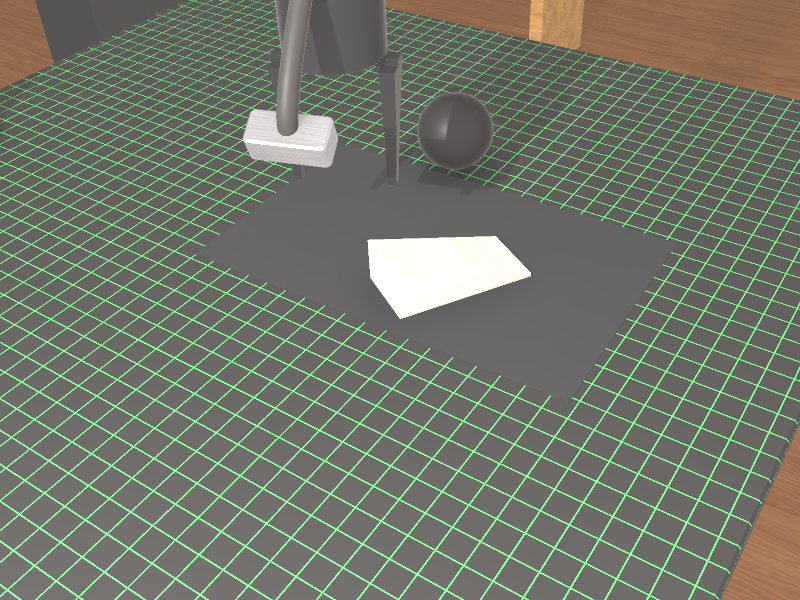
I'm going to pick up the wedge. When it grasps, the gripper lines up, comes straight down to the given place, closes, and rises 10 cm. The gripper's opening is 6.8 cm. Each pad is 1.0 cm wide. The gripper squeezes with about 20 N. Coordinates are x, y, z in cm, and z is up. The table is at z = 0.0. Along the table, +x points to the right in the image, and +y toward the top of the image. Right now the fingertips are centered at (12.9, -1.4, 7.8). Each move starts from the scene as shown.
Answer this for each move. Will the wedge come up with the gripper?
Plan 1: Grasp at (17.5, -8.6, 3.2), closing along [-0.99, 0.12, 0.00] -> No
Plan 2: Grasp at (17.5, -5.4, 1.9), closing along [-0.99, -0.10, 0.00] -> No
